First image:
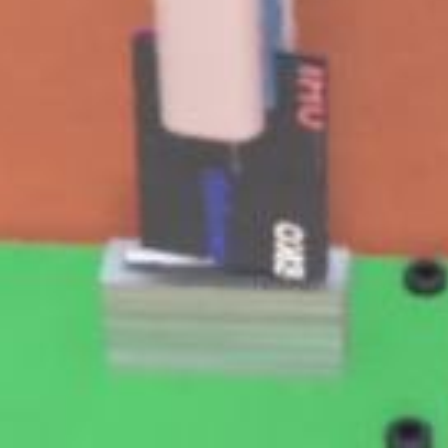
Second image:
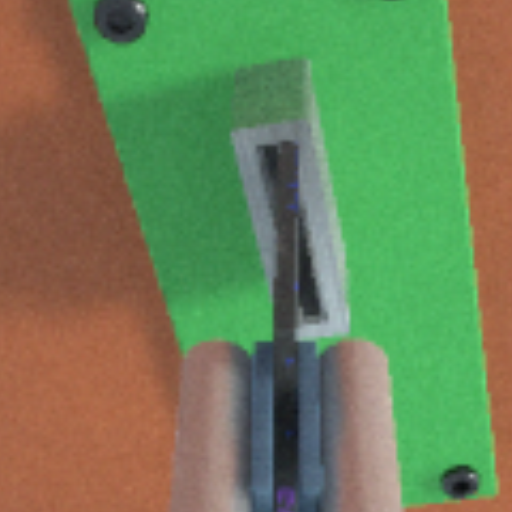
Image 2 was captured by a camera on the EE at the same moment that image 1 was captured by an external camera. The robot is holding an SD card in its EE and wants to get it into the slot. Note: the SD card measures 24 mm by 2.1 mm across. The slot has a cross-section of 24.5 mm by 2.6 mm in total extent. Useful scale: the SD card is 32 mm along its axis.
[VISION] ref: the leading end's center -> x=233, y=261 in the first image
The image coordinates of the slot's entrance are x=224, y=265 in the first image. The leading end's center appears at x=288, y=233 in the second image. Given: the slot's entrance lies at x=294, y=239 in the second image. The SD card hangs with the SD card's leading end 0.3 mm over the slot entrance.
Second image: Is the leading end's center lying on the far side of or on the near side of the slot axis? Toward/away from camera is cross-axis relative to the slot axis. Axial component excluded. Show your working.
The second image: leading end at x=288, y=233, slot at x=294, y=239
The first image: leading end at x=233, y=261, slot at x=224, y=265
Let g be the gap along the axis, d the offset away from the second image's camera, and s the offset to the right in the second image
s ≈ -0.6 mm
In the second image it looks -0.6 mm out along the axis: 0.59 g + 0.81 d = -0.6
In the first image it looks 1.2 mm across the axis (right is positive): -0.95 d - 0.33 s = 1.2
Solving: g = 0.4 mm, d = -1.1 mm
Final answer: Near side

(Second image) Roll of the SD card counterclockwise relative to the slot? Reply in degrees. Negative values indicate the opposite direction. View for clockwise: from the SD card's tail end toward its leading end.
-10

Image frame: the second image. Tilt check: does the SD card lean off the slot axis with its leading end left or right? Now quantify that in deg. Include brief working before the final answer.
Leading end at x=288, y=233
30 mm back along its center line: x=285, y=416
If it were straight, that would be at x=288, y=419
The difference has a component of 3.6 px left
At about 10.53 px/mm, that's 3.6 / 10.53 = 0.3 mm
Its tail end leans asin(0.3 / 30) = 1° that way, so its leading end points right
Final answer: Right, 1°
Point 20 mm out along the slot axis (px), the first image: x=218, y=134
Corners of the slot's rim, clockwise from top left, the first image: x=129, y=255, x=323, y=262, x=321, y=275, x=126, y=268
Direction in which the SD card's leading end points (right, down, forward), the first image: [0.00, 0.89, 0.45]
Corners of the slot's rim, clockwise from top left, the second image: x=262, y=150, x=286, y=146, x=322, y=318, x=301, y=321
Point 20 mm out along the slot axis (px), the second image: x=295, y=355
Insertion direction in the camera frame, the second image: [-0.01, -0.66, 0.75]
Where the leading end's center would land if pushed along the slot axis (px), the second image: x=288, y=231
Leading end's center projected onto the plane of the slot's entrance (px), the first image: x=234, y=263

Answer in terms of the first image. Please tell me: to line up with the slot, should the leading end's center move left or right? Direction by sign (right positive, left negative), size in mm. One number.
-1.2

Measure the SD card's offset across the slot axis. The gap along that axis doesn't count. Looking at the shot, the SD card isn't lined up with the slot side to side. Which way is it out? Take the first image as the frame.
Right

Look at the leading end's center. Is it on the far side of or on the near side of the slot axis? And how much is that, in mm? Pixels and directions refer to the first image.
Far side, 0.3 mm
